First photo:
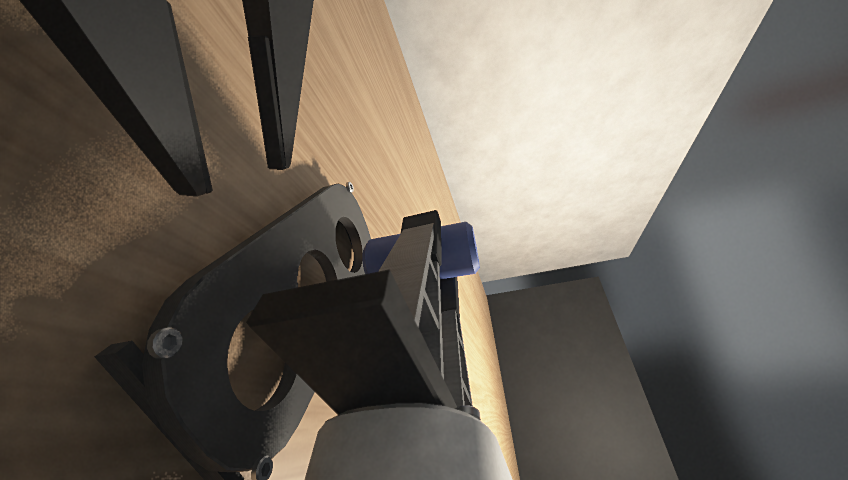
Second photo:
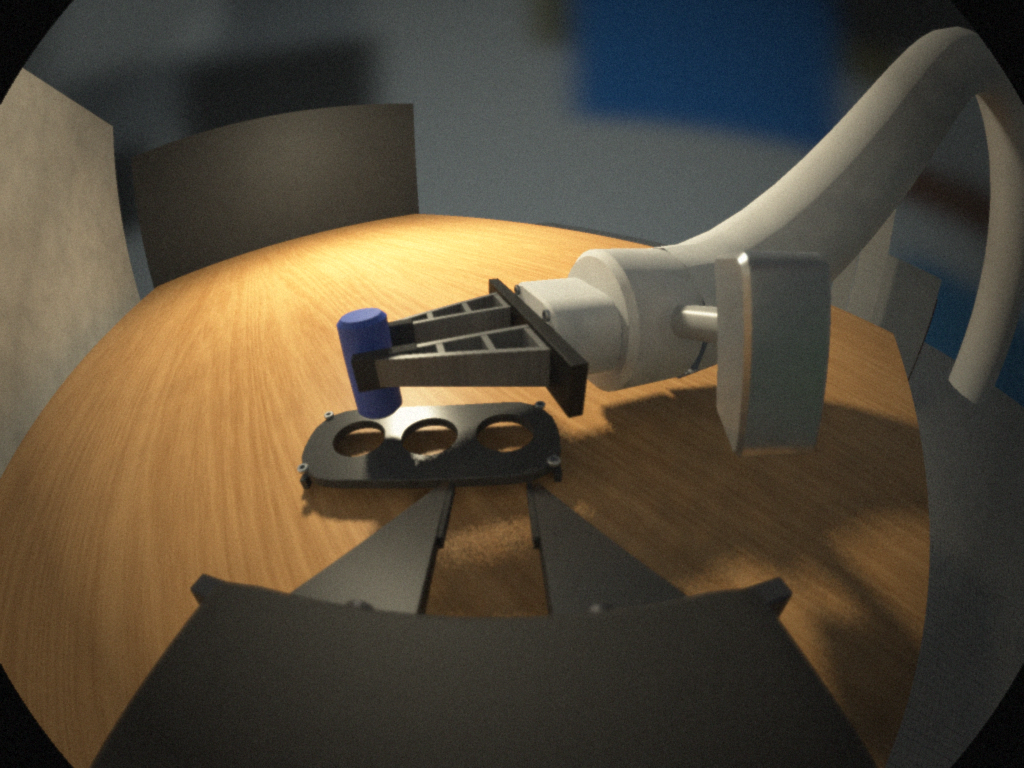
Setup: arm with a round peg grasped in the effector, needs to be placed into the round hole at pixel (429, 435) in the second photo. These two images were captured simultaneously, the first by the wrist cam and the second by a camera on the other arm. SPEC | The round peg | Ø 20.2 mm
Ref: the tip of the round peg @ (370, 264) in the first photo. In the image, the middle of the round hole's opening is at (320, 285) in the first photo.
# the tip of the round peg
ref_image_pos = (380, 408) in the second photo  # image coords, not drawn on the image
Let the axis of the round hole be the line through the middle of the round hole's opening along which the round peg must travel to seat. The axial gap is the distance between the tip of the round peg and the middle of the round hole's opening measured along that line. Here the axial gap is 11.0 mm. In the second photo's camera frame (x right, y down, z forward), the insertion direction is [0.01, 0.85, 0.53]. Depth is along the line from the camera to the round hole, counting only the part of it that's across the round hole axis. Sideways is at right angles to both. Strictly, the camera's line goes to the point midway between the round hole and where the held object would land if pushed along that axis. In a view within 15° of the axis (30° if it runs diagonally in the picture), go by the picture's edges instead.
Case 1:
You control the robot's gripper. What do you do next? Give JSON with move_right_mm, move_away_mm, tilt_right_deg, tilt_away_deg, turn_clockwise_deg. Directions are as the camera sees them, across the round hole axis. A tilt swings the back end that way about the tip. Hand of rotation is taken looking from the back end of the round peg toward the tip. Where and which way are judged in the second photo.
{"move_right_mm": 17.8, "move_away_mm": -11.6, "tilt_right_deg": 0, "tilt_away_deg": -2, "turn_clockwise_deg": 0}
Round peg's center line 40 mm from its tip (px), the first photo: (468, 247)
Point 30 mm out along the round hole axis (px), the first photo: (402, 269)
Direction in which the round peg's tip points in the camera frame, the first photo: [-0.97, 0.17, 0.19]
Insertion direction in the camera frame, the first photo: [-0.96, 0.20, 0.21]
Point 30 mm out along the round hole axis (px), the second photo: (418, 374)
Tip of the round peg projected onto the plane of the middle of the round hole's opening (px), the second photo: (386, 428)
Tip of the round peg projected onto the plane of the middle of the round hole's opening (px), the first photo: (345, 269)
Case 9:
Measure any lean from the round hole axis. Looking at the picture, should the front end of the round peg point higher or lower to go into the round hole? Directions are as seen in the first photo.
lower
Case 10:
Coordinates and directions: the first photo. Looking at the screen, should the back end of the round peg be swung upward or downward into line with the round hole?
upward
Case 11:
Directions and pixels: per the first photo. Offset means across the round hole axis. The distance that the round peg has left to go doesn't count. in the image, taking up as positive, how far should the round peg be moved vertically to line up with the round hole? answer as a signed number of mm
-3.9 mm
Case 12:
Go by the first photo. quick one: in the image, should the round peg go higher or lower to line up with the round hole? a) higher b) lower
b
